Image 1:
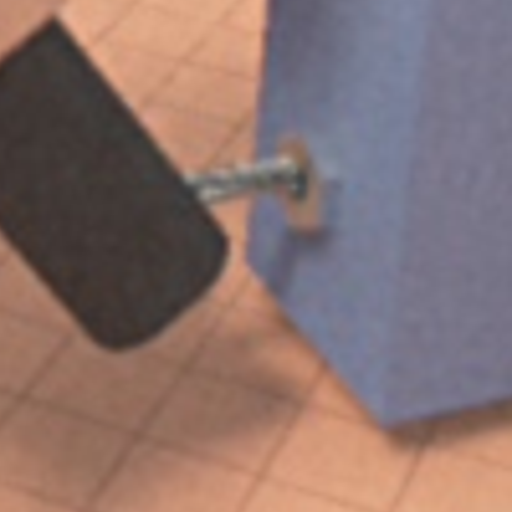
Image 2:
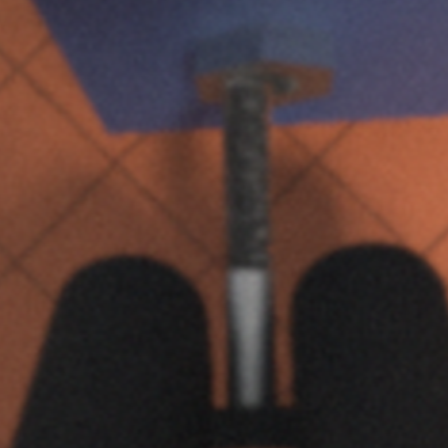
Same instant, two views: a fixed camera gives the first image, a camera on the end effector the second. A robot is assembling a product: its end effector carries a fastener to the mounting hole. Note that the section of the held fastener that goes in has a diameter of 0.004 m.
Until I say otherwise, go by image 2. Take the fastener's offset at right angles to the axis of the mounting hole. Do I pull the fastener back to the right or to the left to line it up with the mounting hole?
right
